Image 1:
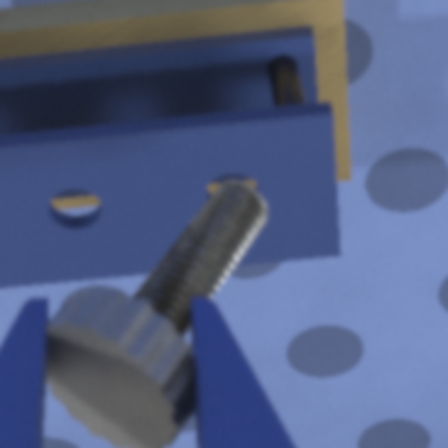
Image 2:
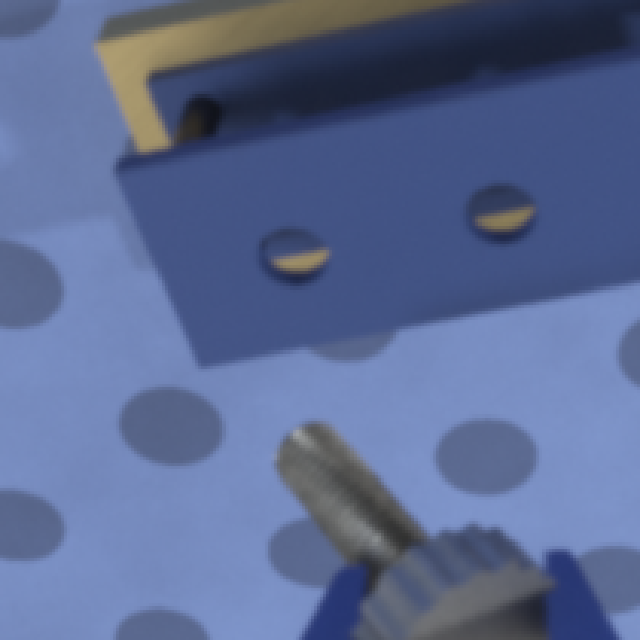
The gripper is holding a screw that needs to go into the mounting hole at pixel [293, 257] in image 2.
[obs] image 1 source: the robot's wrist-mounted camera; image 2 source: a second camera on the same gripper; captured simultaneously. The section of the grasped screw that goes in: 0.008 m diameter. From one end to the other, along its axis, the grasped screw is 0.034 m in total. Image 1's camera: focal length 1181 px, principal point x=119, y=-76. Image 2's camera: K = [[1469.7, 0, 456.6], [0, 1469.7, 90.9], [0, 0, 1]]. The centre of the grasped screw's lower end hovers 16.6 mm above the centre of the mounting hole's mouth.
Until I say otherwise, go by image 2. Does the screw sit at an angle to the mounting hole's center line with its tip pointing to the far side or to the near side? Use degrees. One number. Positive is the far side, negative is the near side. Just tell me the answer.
11
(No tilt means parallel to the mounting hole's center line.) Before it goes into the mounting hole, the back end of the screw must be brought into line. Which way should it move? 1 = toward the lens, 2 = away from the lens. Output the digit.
2
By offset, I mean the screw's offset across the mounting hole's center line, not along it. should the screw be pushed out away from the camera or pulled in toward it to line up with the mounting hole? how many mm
pulled in toward the camera, 13.1 mm
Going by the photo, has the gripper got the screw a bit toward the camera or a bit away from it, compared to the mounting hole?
A bit away from the camera, 13.1 mm.
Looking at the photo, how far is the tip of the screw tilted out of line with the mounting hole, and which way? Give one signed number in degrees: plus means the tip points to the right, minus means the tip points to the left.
-30°
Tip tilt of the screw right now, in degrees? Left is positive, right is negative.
+30°
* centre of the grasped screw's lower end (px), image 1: x=242, y=202
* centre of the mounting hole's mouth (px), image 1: x=232, y=193
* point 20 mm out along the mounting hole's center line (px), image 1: x=244, y=295
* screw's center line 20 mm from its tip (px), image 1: x=167, y=303
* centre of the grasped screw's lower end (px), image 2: x=305, y=450
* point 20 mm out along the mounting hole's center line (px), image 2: x=274, y=374
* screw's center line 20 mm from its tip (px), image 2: x=397, y=560
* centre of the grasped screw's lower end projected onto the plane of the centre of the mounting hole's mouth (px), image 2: x=318, y=350
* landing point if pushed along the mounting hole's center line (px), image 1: x=232, y=122
